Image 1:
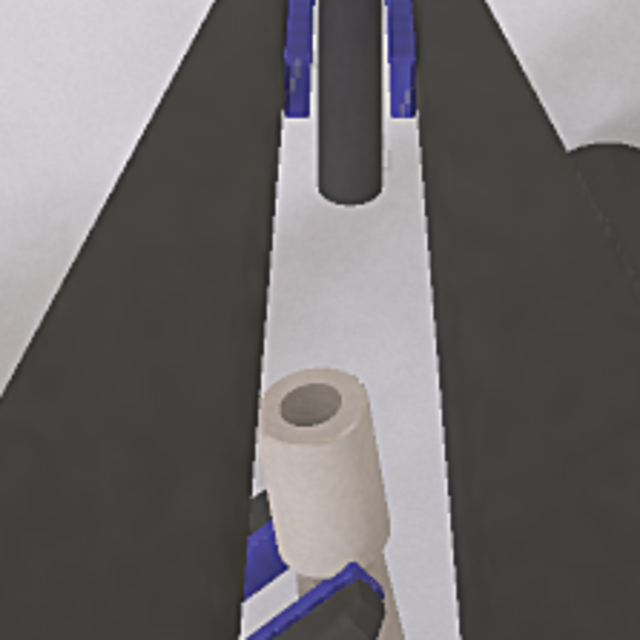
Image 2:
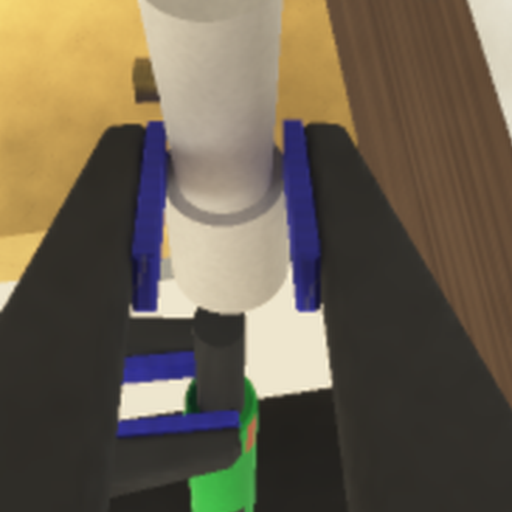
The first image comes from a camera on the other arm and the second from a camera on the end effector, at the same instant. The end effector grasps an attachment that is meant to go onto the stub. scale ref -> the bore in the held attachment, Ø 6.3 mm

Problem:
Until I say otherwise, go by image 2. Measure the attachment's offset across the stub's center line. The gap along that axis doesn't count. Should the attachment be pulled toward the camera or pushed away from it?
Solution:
pushed
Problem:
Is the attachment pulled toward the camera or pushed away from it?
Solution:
pulled
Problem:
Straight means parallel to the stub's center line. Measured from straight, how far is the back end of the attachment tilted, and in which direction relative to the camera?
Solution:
9°, away from the camera
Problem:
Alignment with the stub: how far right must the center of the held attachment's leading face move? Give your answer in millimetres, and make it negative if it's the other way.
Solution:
-1
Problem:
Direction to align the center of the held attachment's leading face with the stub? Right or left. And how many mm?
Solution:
1 mm left
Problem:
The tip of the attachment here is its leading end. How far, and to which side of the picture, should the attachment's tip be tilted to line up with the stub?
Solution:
2° to the left
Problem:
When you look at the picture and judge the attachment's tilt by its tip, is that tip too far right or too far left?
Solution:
The tip is too far right.
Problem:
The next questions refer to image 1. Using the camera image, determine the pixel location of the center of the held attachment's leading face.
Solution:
(310, 404)
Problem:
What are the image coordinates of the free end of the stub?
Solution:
(350, 187)
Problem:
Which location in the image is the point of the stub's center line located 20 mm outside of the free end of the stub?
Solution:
(350, 366)
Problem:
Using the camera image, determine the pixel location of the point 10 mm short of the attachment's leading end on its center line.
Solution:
(325, 488)
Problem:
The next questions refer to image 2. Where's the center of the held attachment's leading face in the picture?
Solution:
(230, 263)
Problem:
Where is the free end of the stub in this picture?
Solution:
(219, 321)
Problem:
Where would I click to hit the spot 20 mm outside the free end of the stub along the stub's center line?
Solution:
(218, 249)
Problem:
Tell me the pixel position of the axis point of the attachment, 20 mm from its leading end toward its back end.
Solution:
(221, 144)
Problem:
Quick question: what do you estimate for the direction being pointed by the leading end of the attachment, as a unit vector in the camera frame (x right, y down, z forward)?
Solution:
[0.05, 0.68, 0.73]
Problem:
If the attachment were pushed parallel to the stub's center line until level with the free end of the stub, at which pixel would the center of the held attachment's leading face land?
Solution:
(230, 354)
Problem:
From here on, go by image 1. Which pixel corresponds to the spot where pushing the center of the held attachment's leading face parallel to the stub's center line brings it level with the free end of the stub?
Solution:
(308, 181)
